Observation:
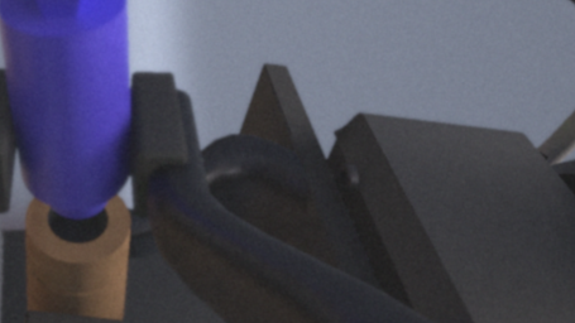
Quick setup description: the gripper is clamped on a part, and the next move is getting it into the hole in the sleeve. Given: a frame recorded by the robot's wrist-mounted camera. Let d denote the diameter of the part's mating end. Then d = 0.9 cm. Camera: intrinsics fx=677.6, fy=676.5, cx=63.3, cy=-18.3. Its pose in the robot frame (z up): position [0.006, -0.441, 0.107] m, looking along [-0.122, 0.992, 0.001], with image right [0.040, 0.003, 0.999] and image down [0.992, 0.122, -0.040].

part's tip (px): [78, 193]
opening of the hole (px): [77, 217]
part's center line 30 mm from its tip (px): [63, 17]
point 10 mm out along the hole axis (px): [79, 170]
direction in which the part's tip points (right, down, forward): [0.07, 0.85, 0.53]
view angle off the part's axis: 41 deg
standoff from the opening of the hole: 10.3 mm
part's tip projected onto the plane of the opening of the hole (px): [77, 243]
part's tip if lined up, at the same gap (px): [79, 169]

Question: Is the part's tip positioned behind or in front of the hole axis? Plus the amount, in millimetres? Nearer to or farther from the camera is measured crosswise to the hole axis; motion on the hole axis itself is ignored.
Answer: in front, 4.7 mm

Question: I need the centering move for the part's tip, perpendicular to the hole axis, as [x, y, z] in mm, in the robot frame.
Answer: [-2.8, 3.7, 0.3]

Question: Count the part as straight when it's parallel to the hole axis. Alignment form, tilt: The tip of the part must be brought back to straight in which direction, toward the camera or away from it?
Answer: The tip must be brought back 2° toward the camera.

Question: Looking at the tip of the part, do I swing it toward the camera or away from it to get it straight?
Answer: Toward

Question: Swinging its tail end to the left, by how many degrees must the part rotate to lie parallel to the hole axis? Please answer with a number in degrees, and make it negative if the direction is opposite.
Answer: -4

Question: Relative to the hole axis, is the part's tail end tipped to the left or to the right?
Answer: left

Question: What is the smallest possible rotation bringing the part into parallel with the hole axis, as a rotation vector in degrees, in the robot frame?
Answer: [-3, 4, -2]

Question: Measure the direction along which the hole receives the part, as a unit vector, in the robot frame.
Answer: [0.80, 0.60, -0.04]

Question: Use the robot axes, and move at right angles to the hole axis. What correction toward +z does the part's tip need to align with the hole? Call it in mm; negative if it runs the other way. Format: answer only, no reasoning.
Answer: 0.3
